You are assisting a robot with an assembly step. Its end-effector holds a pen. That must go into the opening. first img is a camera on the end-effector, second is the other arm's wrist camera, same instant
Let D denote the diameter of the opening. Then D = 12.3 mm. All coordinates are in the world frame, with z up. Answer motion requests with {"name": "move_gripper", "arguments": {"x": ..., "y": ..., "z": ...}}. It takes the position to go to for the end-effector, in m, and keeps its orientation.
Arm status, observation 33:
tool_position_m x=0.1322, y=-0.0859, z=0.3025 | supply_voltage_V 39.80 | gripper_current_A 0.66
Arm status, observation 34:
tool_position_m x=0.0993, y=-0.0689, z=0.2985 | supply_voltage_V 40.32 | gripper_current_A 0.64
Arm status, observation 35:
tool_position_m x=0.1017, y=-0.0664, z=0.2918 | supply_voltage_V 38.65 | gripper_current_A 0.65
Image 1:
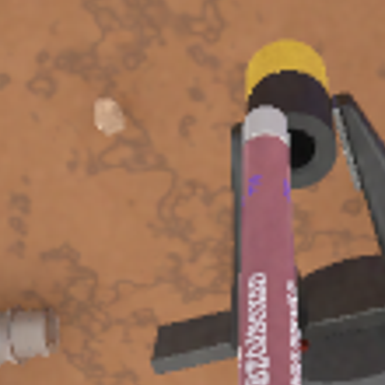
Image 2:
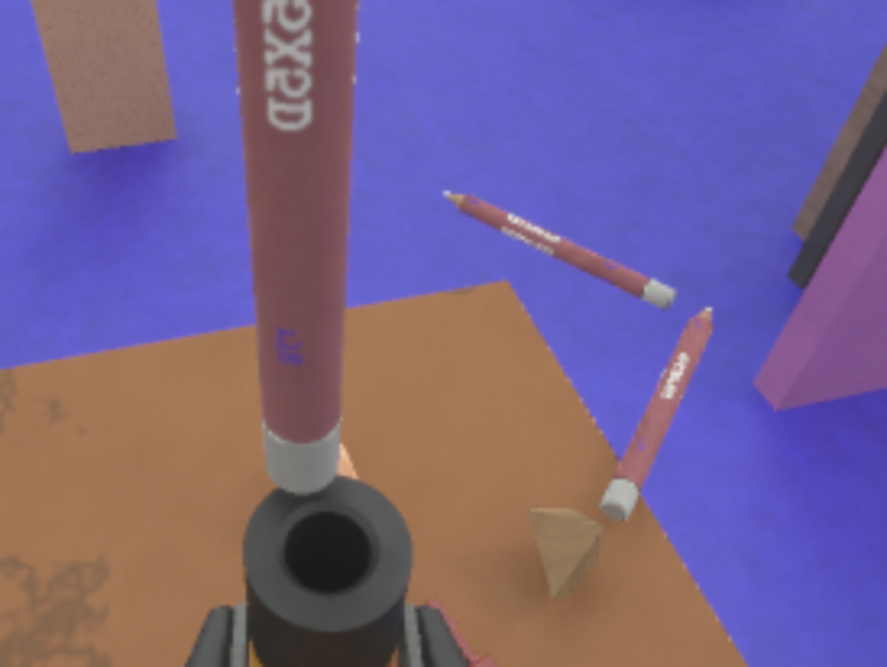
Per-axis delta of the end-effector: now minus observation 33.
x=-0.0305, y=0.0195, z=-0.0107
